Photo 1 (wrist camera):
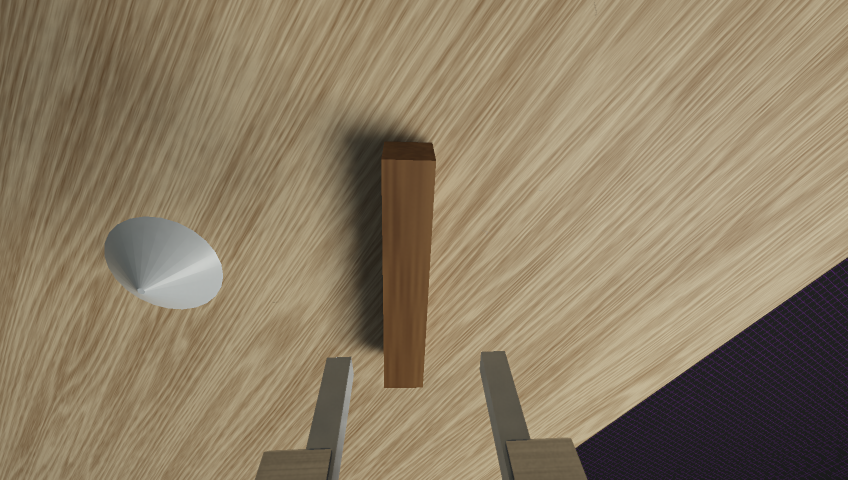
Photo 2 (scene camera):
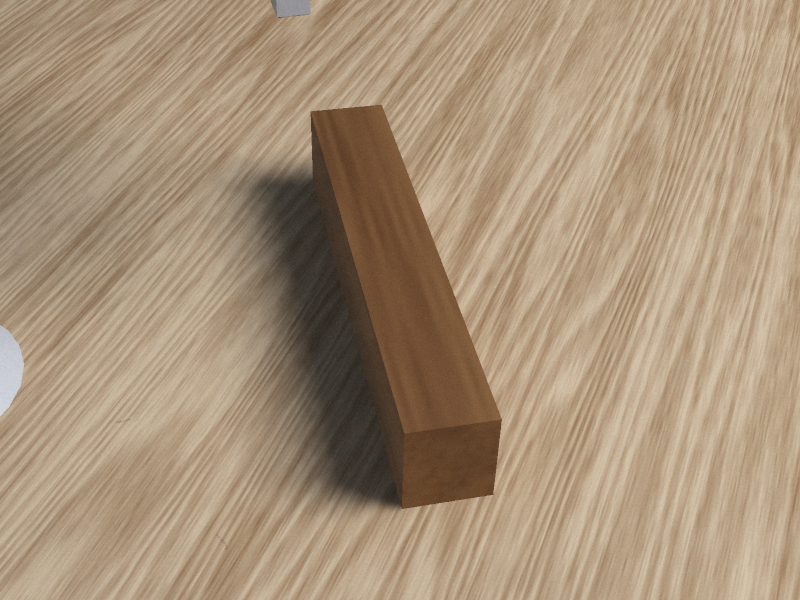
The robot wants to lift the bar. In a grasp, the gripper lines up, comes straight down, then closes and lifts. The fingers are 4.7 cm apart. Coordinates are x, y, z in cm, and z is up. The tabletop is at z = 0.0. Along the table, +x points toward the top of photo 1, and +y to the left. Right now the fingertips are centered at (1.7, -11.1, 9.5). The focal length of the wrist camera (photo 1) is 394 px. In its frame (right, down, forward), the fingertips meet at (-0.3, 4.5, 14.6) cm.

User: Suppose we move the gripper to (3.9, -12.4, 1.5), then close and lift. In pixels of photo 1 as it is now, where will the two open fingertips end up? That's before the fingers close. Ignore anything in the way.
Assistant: (392, 214) and (483, 211)

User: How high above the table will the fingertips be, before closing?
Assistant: 1.5 cm

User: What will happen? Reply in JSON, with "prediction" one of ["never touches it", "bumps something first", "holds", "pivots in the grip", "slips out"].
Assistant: {"prediction": "bumps something first"}
